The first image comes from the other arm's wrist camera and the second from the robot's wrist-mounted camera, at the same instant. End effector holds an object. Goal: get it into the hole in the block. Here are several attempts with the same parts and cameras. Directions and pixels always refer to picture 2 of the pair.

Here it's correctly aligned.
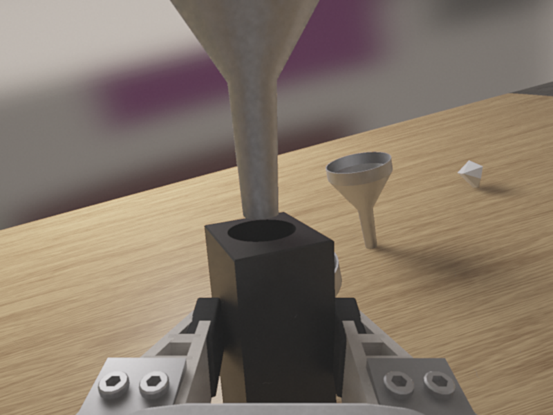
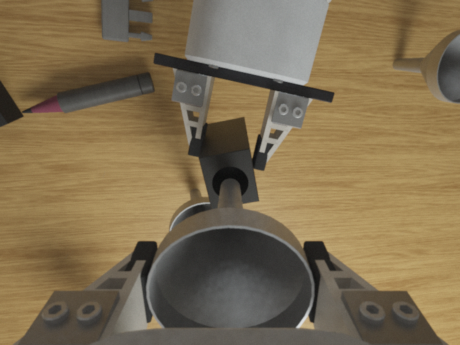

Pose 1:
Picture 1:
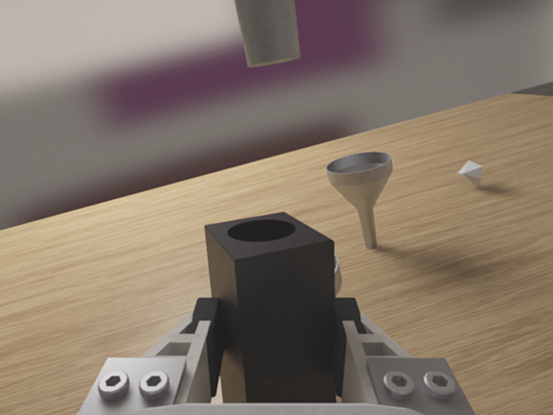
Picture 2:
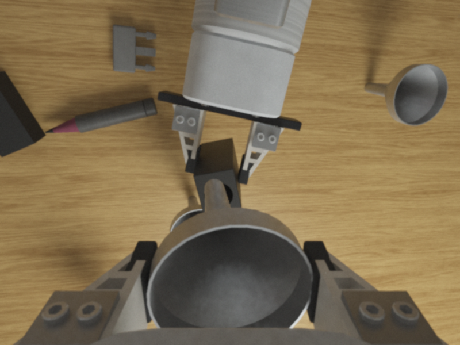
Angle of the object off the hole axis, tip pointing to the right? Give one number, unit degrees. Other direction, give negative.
-7

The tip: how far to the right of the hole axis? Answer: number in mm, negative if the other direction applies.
-3.0

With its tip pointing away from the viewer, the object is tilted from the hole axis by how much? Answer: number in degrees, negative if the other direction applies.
1

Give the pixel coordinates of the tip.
(214, 187)

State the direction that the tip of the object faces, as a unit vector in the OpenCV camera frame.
[-0.12, -0.39, 0.91]

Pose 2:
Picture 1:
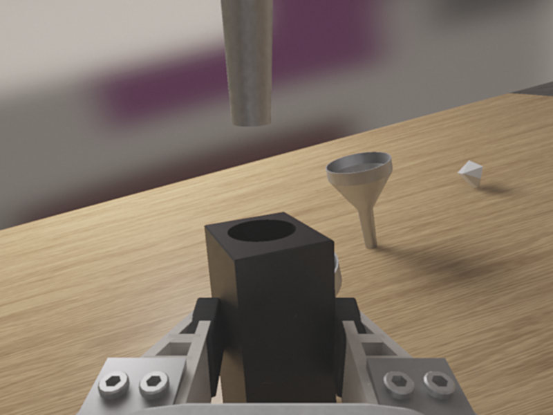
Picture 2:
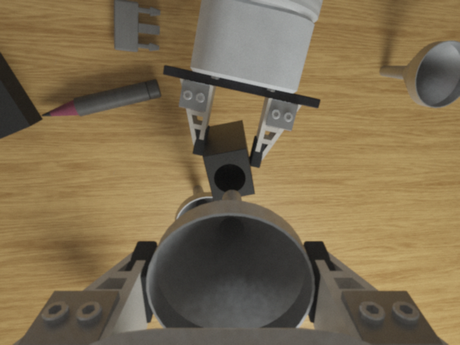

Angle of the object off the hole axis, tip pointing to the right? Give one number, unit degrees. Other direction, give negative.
1

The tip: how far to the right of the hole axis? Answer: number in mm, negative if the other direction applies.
1.2

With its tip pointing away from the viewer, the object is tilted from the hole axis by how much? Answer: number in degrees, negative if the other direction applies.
7

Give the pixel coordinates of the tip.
(232, 198)

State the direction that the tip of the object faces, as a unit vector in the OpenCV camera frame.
[0.01, -0.29, 0.96]

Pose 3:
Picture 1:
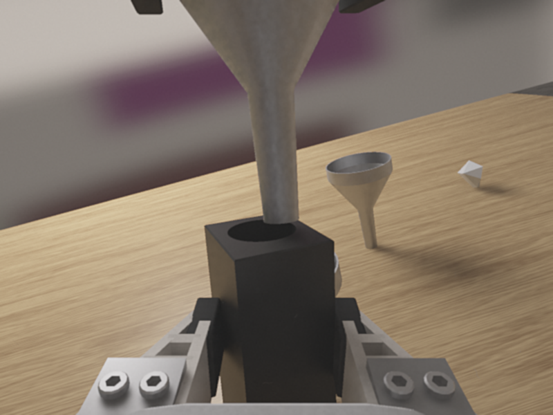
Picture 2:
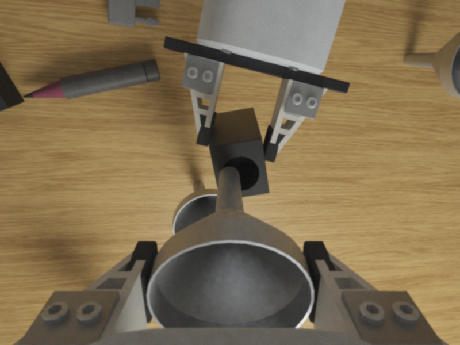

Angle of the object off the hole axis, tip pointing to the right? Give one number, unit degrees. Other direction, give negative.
0

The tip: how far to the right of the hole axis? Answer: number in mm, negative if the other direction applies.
-5.8

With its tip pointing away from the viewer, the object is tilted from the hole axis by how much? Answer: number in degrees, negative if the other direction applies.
-7

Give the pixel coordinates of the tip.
(229, 175)

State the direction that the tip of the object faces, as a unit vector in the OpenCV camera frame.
[-0.01, -0.51, 0.86]
